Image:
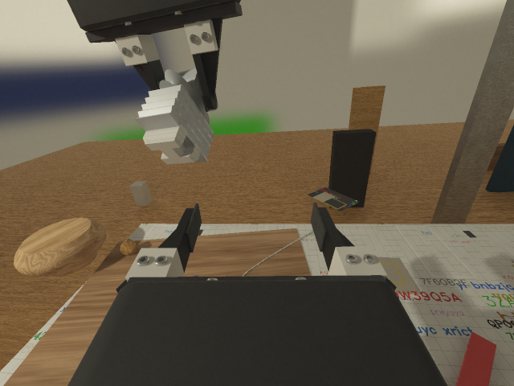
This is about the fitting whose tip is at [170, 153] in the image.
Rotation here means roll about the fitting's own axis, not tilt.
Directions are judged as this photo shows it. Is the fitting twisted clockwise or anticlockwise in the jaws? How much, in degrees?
anticlockwise, 7°

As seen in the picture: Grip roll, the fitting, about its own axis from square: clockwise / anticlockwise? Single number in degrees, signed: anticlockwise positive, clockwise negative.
7

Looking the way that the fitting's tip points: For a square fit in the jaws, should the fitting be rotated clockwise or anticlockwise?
anticlockwise

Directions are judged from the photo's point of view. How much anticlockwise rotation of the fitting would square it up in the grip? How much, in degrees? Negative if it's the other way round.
-7
